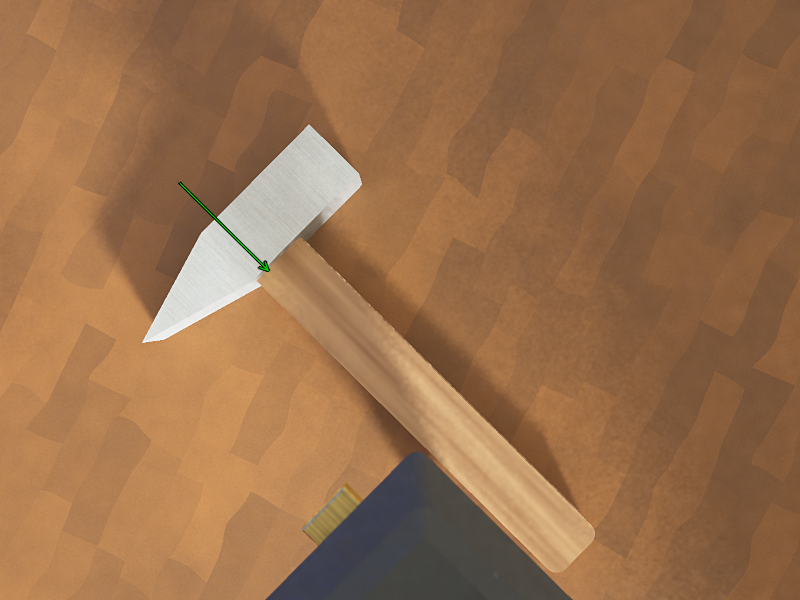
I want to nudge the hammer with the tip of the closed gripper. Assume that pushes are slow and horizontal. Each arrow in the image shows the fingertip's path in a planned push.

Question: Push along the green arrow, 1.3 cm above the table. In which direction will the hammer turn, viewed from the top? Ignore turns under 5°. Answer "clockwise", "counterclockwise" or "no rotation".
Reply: counterclockwise
